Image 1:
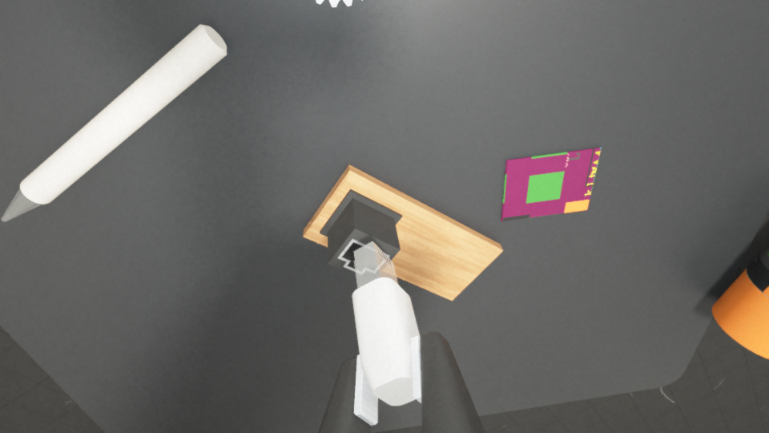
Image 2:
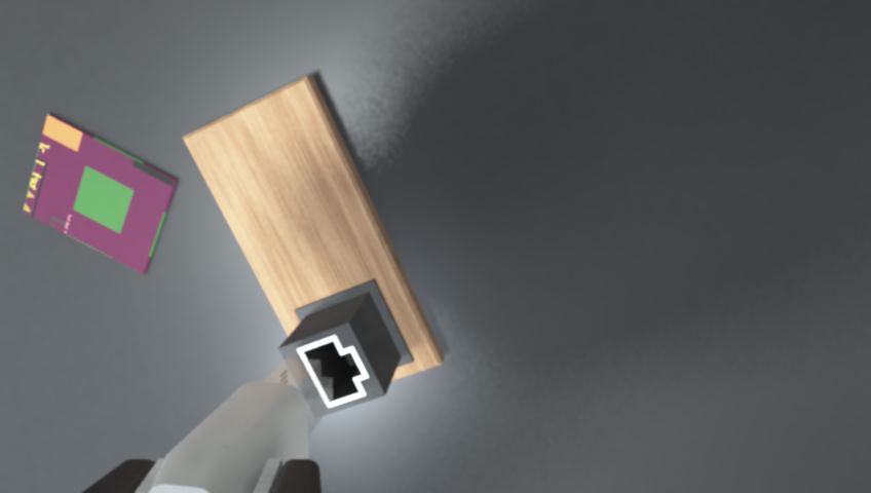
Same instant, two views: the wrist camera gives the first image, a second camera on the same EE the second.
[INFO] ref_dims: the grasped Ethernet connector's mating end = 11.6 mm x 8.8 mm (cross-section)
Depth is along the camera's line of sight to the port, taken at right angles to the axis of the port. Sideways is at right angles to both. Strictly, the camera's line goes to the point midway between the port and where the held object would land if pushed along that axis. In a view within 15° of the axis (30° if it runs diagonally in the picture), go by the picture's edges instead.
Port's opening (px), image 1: [364, 256]
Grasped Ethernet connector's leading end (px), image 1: [373, 256]
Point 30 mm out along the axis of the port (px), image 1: [371, 335]
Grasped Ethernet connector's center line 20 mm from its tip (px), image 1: [384, 311]
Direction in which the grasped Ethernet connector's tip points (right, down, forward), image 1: [-0.16, -0.66, 0.74]
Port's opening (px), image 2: [331, 372]
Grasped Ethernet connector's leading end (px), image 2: [304, 387]
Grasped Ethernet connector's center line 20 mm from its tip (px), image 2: [260, 439]
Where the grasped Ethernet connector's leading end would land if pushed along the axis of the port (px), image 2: [311, 377]
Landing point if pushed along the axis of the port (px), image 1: [372, 247]
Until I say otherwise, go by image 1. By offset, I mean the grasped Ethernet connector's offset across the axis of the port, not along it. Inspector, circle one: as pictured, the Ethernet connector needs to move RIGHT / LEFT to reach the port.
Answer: Left
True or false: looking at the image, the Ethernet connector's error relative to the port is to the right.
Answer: True
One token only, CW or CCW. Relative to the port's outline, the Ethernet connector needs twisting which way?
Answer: CCW
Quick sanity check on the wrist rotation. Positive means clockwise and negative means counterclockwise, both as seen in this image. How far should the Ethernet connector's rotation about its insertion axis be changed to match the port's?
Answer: -23.9°
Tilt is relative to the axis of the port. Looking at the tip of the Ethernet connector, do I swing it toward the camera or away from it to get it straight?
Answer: Away
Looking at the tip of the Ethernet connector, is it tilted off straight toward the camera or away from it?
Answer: Toward
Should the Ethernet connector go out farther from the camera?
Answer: Yes
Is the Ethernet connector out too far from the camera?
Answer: No
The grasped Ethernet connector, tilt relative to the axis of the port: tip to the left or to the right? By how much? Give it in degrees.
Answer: 3.0° left
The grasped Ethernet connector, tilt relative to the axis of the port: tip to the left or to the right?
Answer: Left
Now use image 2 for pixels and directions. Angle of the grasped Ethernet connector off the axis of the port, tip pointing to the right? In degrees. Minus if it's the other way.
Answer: +3.3
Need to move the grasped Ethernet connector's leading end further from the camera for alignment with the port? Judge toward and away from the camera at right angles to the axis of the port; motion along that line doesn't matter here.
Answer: No
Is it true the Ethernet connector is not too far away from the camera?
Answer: No
